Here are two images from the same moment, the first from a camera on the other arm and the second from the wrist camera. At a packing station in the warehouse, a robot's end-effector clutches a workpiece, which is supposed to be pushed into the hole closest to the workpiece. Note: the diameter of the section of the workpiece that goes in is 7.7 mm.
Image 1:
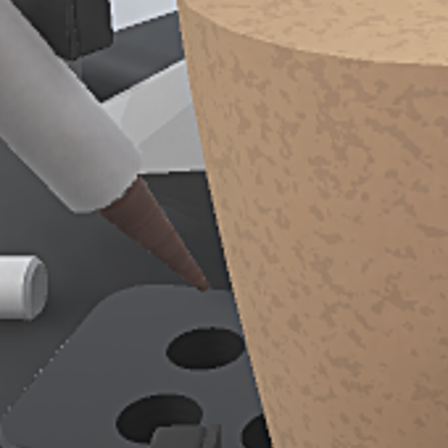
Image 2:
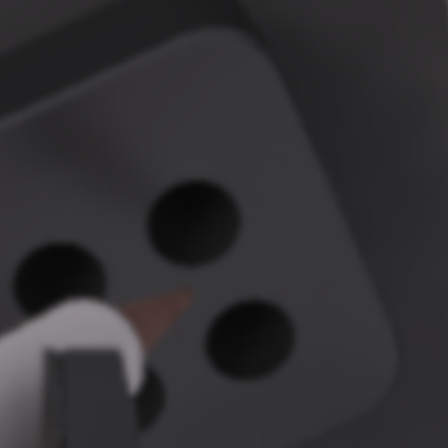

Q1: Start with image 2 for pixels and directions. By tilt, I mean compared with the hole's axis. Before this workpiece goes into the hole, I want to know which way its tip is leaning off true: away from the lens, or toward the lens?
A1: Away from the lens

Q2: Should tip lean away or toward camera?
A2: toward

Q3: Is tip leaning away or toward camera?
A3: away

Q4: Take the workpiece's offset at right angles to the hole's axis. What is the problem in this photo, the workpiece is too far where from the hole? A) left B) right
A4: A

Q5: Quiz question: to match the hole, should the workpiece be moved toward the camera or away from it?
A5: Toward it

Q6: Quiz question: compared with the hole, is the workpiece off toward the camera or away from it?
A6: Away from it

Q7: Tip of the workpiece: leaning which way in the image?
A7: Right
